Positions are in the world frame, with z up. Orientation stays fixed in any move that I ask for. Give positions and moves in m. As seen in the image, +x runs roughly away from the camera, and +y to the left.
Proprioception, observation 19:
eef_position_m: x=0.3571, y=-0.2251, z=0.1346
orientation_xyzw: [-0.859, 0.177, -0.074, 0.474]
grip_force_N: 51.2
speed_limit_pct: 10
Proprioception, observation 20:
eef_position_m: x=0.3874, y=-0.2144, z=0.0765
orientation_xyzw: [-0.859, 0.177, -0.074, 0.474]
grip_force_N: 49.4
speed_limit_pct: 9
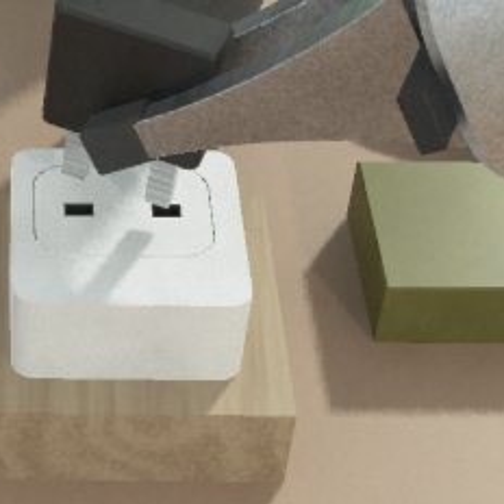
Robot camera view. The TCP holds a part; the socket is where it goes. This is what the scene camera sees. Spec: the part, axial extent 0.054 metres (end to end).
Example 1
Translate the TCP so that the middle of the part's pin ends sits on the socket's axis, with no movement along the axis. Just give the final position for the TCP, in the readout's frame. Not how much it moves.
x=0.3857, y=-0.2162, z=0.0765

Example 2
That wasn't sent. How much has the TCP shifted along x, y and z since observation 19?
x=0.0303, y=0.0107, z=-0.0581
